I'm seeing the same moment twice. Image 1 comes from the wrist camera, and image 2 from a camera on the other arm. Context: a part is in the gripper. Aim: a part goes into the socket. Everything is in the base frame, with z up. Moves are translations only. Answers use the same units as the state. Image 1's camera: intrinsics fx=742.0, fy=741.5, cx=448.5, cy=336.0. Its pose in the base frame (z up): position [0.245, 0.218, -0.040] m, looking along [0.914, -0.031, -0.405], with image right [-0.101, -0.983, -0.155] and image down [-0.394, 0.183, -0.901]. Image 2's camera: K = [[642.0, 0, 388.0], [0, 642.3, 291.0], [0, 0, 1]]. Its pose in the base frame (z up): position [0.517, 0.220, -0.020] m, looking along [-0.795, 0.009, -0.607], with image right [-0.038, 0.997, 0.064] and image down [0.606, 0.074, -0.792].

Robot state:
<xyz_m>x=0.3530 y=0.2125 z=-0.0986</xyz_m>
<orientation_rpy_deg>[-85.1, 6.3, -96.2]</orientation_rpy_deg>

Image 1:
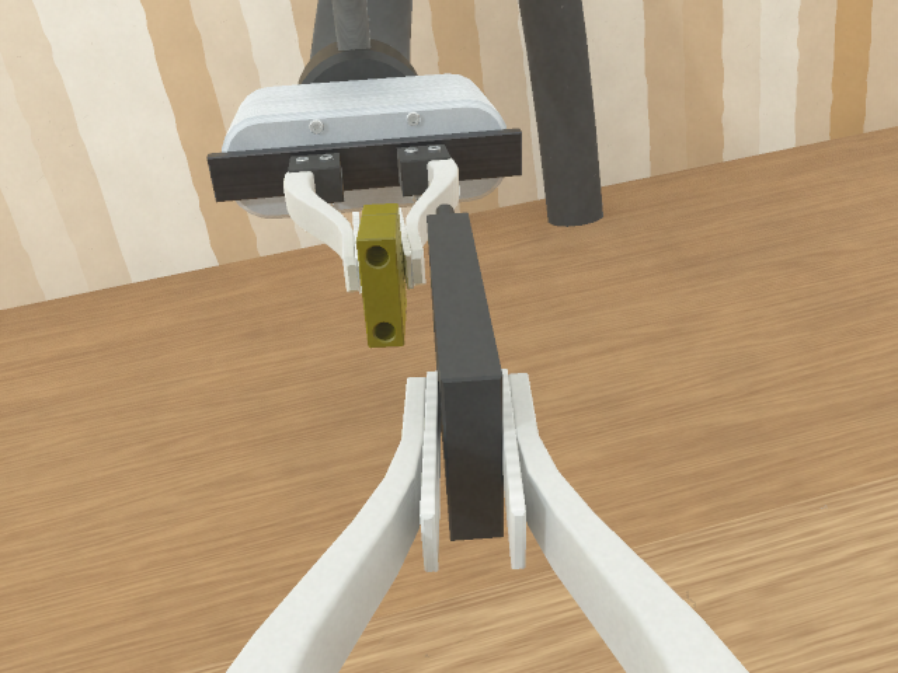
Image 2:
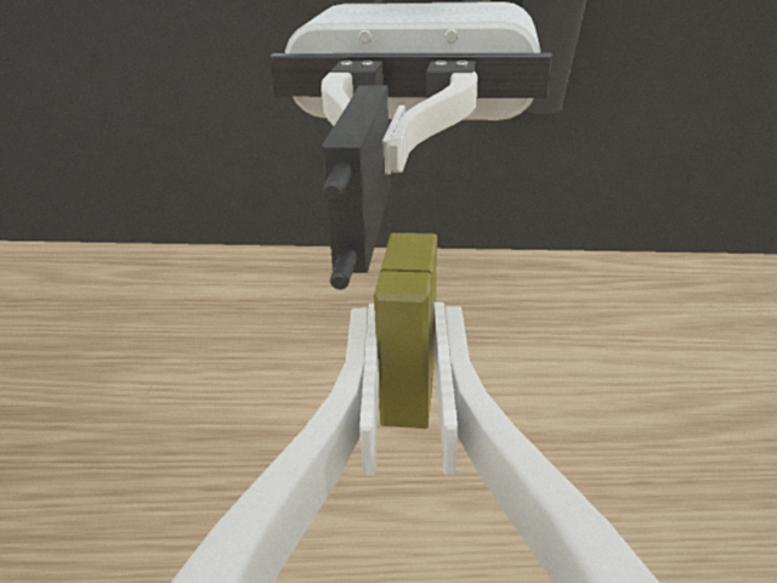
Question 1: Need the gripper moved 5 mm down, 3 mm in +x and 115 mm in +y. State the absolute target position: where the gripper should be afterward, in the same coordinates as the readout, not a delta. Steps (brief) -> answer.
Now at x=0.3530 y=0.2125 z=-0.0986
Move by x=0.0030 y=0.1150 z=-0.0050
x: 0.3530 + 0.0030 = 0.3560
y: 0.2125 + 0.1150 = 0.3275
z: -0.0986 - 0.0050 = -0.1036
So: x=0.3560 y=0.3275 z=-0.1036
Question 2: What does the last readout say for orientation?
[-85.1, 6.3, -96.2]
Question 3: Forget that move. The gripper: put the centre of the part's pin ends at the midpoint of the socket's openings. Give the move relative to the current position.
x=0.0052 y=0.0169 z=-0.0092
